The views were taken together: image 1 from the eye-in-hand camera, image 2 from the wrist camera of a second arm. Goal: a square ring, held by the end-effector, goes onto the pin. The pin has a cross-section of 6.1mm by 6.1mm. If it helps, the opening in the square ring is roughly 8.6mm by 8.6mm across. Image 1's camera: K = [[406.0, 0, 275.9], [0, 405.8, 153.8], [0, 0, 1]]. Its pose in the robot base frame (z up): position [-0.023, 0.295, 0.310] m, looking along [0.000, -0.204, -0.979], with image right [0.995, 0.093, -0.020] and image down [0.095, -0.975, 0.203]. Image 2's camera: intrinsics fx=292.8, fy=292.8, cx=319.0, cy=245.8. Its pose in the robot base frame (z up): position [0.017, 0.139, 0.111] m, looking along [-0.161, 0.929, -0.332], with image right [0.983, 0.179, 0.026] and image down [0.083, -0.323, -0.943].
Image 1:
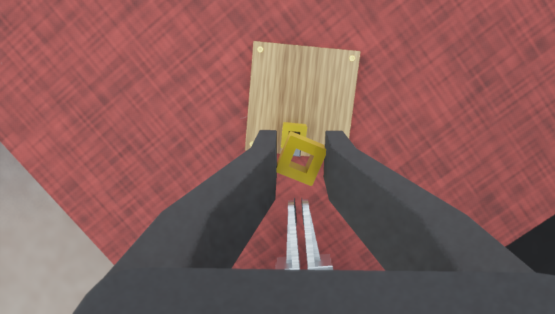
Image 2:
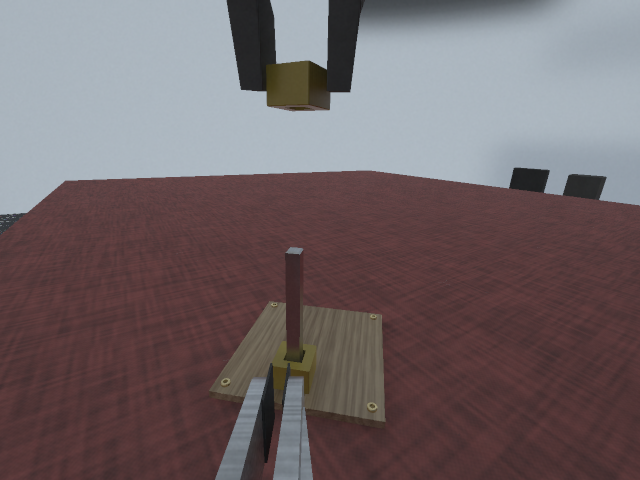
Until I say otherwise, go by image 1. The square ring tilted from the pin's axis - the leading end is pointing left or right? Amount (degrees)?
0°
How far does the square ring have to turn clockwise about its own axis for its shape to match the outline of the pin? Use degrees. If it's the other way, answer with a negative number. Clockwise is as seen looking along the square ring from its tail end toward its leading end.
-17
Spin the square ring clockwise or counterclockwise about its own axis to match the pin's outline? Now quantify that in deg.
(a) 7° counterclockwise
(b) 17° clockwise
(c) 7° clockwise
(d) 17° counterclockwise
d
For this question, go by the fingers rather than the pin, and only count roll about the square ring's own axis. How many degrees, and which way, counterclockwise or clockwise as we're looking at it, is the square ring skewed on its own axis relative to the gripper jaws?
22 degrees clockwise
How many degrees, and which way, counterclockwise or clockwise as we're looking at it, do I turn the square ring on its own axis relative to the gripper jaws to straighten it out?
22 degrees counterclockwise
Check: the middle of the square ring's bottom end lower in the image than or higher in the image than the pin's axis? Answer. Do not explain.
Higher
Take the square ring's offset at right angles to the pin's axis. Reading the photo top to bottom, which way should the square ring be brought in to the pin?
Toward the bottom
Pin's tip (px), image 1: (295, 151)
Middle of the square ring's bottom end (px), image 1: (300, 155)
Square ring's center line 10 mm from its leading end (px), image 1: (301, 159)
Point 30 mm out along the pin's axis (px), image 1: (297, 162)
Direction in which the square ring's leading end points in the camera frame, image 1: [0.02, -0.20, 0.98]
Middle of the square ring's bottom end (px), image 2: (299, 108)
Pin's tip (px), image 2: (294, 249)
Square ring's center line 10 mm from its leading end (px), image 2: (299, 78)
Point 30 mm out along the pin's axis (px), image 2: (294, 174)
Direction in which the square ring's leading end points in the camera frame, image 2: [-0.03, 0.94, 0.33]
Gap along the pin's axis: 53 mm
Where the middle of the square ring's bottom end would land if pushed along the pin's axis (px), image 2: (299, 242)
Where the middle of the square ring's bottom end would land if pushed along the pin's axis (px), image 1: (296, 136)
